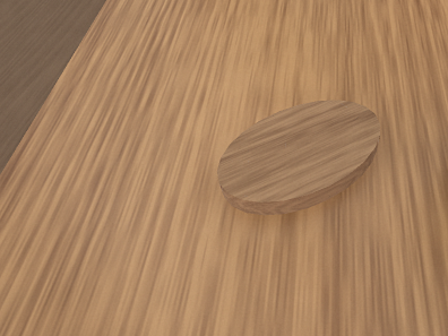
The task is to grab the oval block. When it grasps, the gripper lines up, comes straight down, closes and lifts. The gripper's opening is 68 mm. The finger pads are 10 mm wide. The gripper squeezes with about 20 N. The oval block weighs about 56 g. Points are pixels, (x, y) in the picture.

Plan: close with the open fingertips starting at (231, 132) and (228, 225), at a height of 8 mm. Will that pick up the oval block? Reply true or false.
false
